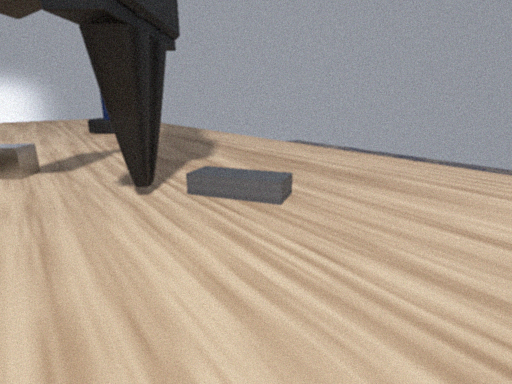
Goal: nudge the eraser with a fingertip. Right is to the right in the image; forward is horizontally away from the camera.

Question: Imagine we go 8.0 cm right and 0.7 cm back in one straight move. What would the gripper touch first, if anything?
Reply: The eraser
